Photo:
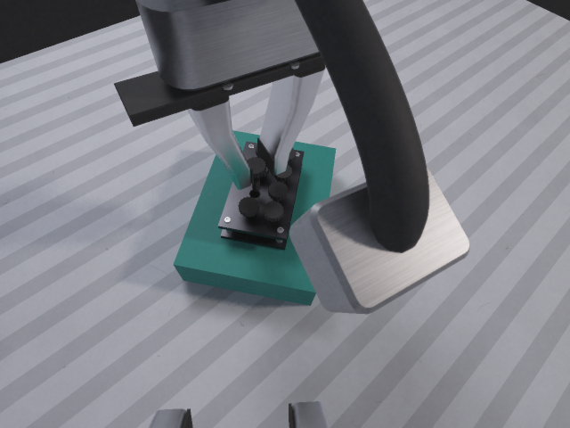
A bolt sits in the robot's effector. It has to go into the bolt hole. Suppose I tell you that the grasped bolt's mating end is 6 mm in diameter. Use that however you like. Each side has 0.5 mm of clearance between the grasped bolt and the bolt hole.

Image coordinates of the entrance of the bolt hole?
(254, 193)
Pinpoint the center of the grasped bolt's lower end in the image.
(256, 188)
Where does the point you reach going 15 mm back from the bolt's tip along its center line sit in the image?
(255, 175)
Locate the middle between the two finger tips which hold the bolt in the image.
(255, 168)
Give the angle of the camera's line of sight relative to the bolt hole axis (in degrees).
34
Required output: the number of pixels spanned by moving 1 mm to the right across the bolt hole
1.3
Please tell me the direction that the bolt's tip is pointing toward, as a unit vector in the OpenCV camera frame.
[-0.05, 0.52, 0.85]
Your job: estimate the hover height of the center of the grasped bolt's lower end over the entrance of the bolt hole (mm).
8.3
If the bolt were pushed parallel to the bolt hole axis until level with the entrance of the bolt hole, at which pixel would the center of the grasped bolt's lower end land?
(256, 194)
